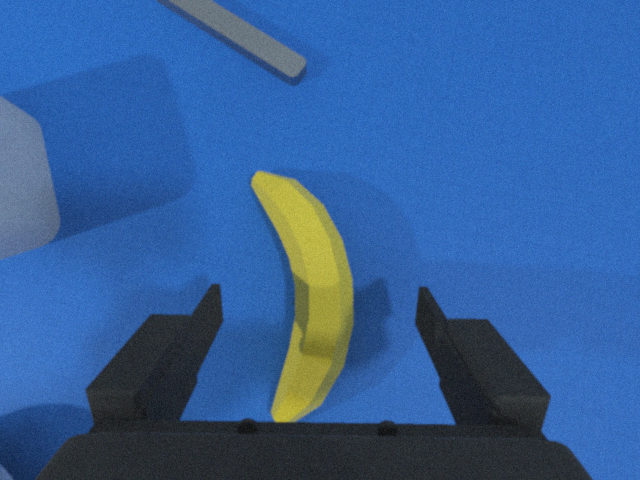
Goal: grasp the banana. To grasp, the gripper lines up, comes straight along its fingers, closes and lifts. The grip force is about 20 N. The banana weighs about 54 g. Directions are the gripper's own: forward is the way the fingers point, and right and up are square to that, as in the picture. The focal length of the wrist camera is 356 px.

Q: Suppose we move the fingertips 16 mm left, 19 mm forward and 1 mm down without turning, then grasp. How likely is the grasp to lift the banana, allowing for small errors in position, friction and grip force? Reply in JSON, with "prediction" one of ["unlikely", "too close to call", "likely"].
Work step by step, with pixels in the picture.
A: Open fingertips: (200, 284) and (374, 286)
Their height above the table: 8 mm
Way in: clear.
The fingers overlap it by 25 mm from their tips.
Width at the pads: 29 mm
Once gripped, the pads press on it about 10° from head-on.
Weight: about 54 g
Center of mass: (310, 285)
The pads can hold that.
Answer: {"prediction": "likely"}

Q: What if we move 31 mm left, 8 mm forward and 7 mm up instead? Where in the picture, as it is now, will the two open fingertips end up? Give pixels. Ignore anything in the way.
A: (161, 279) and (348, 282)

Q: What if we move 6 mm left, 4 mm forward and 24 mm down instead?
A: (215, 340) and (396, 343)

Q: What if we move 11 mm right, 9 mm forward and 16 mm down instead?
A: (251, 321) and (431, 324)

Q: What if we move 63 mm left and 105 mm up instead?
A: (29, 44) and (274, 47)

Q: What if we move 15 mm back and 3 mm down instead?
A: (213, 325) and (424, 328)
